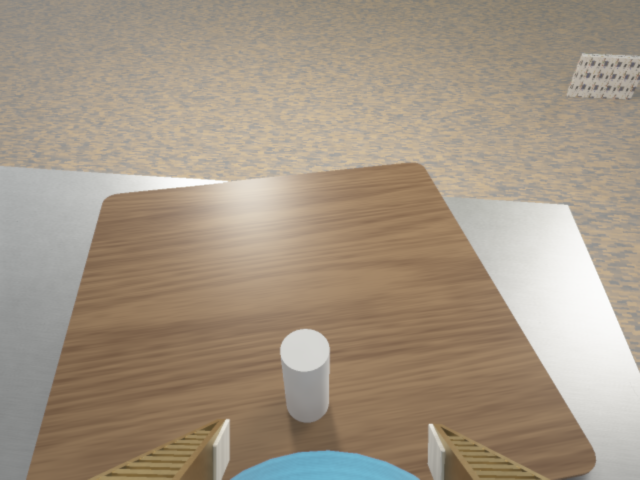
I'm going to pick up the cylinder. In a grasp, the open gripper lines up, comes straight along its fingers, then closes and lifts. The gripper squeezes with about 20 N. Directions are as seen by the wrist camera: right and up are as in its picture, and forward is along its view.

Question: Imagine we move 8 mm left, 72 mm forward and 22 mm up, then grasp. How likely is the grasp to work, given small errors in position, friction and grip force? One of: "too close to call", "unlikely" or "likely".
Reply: too close to call
